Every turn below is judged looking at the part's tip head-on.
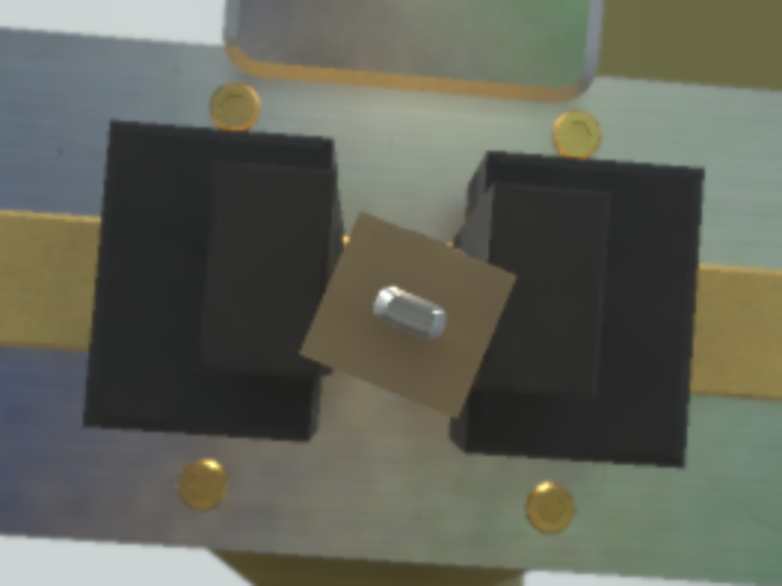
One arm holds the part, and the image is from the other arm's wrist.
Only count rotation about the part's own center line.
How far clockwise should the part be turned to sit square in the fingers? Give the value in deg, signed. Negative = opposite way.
-18
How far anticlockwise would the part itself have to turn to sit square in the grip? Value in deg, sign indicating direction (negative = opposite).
18
